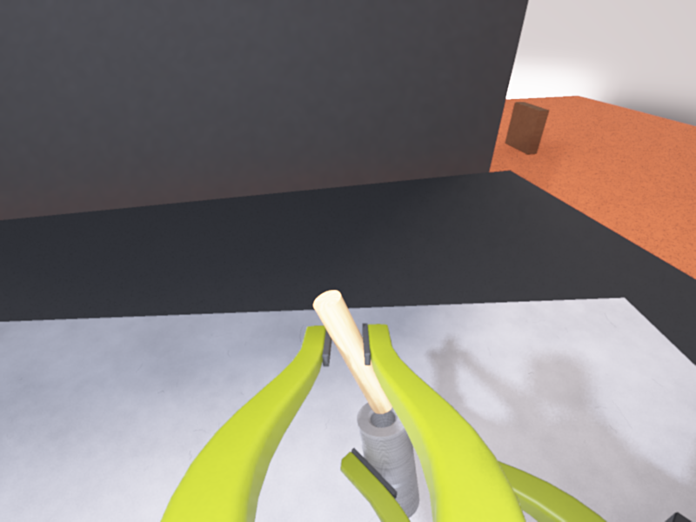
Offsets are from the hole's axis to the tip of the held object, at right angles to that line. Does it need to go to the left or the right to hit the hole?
left
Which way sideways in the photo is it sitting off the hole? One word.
right
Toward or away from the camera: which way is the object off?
Away from the camera
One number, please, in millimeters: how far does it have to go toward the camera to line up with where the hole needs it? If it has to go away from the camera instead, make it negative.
+2.1 mm
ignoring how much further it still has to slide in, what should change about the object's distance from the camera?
make it closer
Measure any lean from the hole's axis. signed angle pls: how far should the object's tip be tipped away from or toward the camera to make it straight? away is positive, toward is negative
-10°
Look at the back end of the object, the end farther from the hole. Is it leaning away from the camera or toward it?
Toward it
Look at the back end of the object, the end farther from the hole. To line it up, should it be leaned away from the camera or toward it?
Away
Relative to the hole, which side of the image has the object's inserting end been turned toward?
Right
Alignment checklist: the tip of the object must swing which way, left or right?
left
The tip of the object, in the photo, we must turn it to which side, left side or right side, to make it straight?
left
